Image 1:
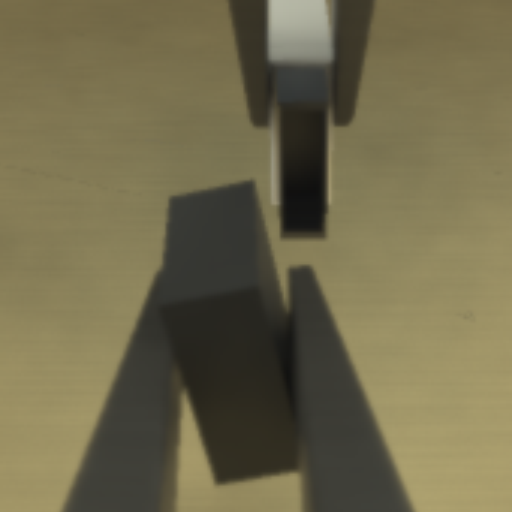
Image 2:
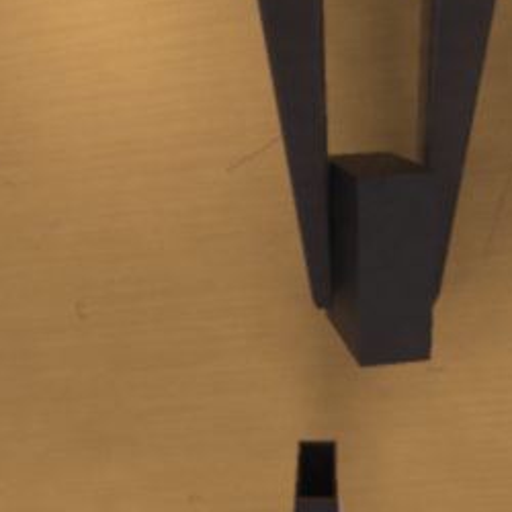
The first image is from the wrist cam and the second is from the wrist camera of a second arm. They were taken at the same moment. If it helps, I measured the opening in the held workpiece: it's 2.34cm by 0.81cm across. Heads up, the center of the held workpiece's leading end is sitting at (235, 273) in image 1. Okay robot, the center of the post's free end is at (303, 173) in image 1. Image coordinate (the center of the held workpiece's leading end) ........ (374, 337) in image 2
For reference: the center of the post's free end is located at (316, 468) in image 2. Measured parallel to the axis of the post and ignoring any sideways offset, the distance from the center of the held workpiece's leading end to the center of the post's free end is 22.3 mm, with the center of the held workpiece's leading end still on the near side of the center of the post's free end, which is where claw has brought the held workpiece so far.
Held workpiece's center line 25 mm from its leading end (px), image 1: (235, 390)
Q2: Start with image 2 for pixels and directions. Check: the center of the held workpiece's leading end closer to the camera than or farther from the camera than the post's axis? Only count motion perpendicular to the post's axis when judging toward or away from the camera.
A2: Farther
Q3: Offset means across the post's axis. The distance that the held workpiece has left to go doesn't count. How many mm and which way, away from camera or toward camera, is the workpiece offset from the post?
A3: 3.8 mm away from the camera.
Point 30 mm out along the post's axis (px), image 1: (309, 280)
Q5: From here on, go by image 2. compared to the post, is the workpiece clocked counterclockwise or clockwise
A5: counterclockwise
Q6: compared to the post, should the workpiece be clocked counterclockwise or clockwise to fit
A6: clockwise
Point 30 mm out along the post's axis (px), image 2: (315, 295)
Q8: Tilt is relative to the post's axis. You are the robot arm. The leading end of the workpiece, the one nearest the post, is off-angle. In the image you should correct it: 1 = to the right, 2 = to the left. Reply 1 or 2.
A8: 2
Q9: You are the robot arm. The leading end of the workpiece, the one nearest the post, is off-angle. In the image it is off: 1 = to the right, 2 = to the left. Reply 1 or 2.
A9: 1
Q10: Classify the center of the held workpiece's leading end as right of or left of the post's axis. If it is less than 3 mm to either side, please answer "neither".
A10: Right
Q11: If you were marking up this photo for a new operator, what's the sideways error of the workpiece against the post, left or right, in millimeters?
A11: Right, 9.4 mm
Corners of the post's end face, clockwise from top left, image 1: (277, 102), (329, 100), (327, 239), (279, 239)
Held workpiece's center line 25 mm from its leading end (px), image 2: (374, 164)
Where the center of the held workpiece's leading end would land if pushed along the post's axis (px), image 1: (239, 196)
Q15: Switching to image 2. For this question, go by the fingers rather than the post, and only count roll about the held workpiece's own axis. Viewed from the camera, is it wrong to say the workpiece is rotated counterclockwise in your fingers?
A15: No
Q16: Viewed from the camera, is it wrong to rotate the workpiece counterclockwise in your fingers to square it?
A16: Yes
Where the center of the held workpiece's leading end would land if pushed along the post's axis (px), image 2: (369, 459)
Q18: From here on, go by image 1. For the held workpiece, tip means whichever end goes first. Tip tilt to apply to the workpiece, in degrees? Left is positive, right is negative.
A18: -2°
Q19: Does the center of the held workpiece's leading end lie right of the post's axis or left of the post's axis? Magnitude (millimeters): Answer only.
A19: Left, 9.5 mm
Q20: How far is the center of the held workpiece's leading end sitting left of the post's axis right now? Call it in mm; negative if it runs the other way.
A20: 9.5
